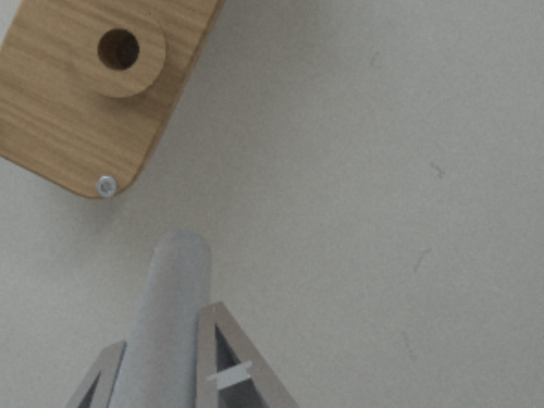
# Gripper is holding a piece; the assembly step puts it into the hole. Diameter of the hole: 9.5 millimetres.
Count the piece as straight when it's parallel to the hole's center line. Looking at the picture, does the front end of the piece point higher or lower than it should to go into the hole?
higher
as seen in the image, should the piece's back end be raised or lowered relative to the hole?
it should be raised.
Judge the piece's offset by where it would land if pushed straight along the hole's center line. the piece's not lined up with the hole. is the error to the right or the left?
to the right
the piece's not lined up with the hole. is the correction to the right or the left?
to the left
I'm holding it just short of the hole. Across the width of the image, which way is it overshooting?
To the right.
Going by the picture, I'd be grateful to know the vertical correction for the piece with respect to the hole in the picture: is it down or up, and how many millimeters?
Up, 33.4 mm
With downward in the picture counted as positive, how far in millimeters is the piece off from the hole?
+33.4 mm
